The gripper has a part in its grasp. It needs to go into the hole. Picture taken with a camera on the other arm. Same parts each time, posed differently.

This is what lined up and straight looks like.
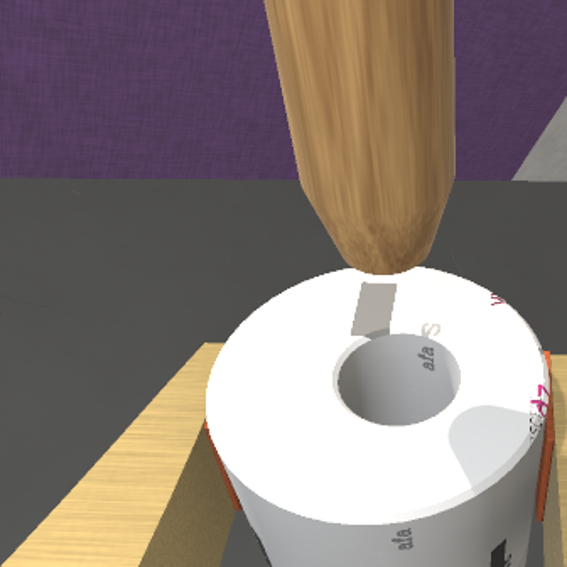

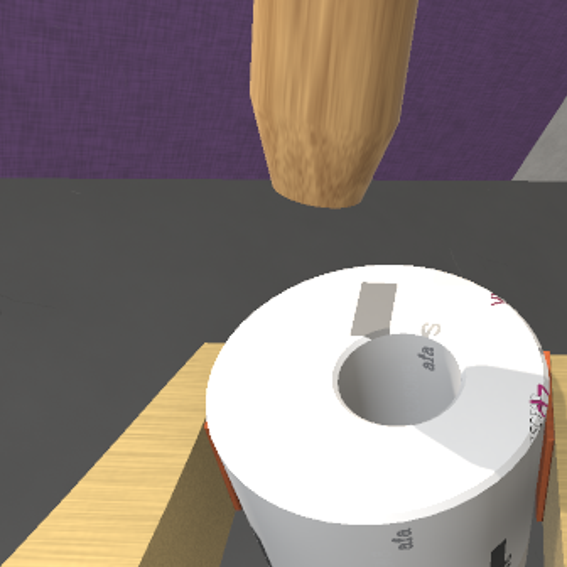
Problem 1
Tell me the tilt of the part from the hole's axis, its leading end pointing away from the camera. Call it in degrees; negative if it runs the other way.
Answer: -13

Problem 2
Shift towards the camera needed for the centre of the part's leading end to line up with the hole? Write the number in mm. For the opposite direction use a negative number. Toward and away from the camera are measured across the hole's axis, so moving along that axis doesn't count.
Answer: 6.5

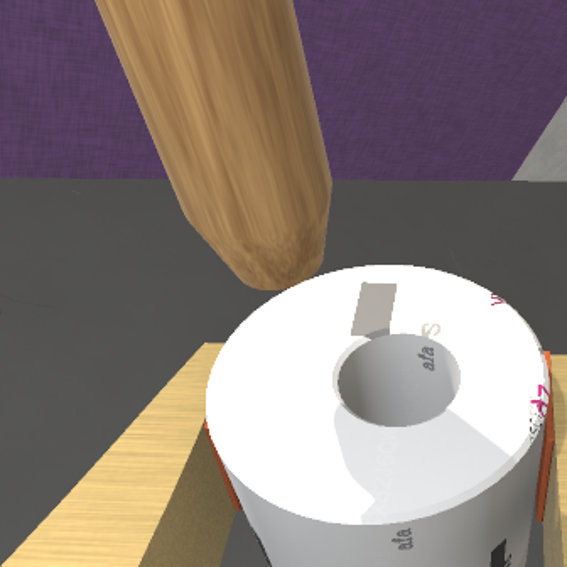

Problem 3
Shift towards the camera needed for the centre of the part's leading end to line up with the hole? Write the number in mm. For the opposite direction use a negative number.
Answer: 3.4

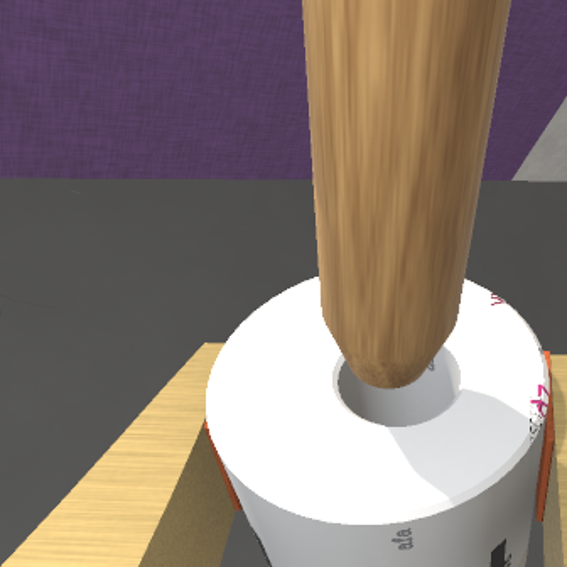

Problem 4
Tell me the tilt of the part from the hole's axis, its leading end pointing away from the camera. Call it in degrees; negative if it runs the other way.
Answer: 5

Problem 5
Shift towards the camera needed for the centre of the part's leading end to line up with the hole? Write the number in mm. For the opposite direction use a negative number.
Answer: -2.0

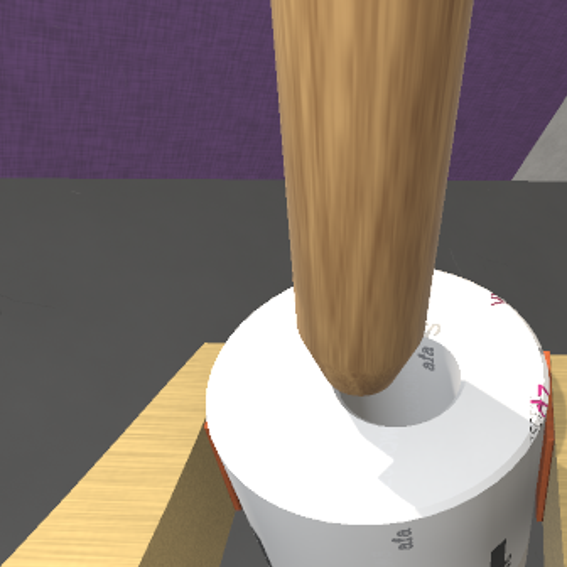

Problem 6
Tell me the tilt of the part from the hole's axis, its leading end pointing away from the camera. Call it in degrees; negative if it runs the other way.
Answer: 7

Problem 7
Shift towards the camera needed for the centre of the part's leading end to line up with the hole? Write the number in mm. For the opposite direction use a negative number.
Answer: 1.3

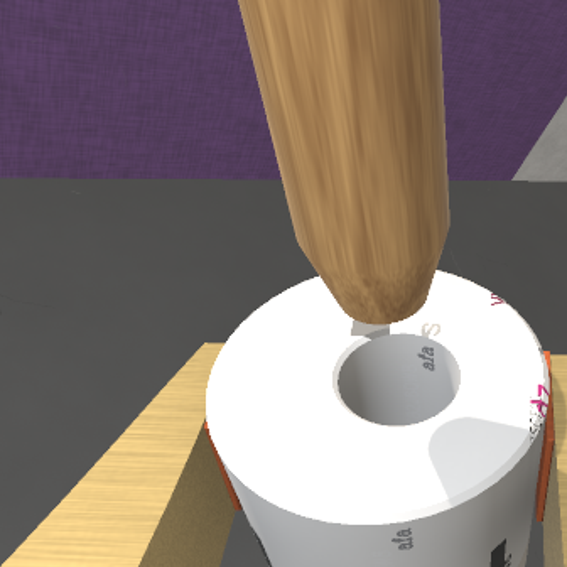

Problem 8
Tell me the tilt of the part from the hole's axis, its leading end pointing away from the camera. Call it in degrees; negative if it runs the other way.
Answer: -1

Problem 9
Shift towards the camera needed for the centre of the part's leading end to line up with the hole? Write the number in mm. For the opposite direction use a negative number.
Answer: -3.2

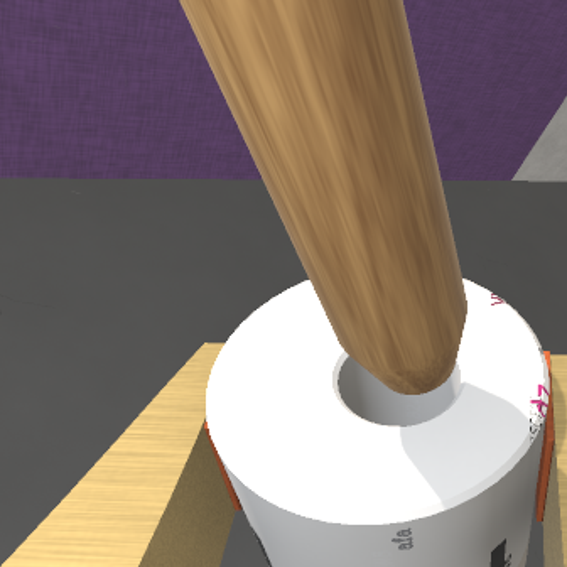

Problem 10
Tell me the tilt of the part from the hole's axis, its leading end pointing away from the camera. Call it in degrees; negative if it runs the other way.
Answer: 5

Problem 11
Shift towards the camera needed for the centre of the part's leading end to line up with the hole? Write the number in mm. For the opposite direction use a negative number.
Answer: -2.3

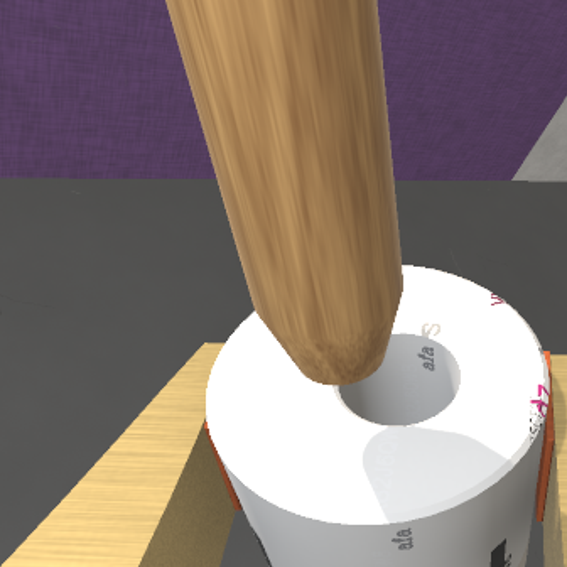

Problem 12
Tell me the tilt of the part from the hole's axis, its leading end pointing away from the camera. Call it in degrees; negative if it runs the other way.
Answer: -4

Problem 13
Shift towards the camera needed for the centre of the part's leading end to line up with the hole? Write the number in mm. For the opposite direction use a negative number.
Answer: -5.8
